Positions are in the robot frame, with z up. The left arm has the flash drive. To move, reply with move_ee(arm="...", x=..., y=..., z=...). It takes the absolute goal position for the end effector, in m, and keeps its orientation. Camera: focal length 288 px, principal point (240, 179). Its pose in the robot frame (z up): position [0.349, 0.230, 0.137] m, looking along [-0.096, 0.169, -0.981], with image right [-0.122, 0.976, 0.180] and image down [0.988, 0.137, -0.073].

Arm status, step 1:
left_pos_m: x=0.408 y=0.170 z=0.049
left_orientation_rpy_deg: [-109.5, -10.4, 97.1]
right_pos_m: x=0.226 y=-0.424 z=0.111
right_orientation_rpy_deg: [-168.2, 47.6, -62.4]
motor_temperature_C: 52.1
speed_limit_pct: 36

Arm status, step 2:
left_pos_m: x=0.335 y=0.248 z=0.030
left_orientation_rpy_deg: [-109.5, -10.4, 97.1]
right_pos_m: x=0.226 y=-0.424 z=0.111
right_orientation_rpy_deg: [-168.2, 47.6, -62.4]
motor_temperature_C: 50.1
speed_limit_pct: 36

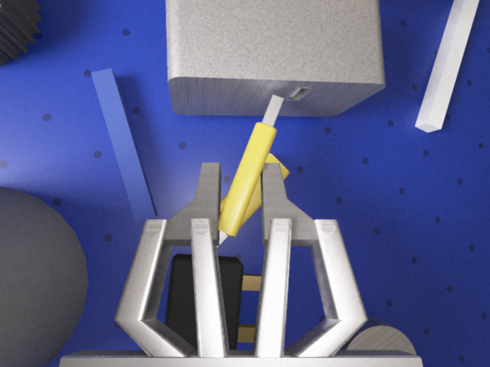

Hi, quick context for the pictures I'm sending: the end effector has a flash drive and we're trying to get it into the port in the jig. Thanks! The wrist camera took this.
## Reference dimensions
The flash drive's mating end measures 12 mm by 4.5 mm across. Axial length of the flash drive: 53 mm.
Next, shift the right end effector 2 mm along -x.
move_ee(arm="right", x=0.224, y=-0.424, z=0.111)
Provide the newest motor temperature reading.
50.1 C
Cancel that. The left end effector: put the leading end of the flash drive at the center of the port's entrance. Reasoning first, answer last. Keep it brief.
Now at x=0.335 y=0.248 z=0.030
Move by x=-0.004 y=0.007 z=0.002
x: 0.335 - 0.004 = 0.331
y: 0.248 + 0.007 = 0.255
z: 0.030 + 0.002 = 0.032
So: move_ee(arm="left", x=0.331, y=0.255, z=0.032)
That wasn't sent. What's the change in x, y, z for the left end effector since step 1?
x=-0.073 y=0.078 z=-0.019
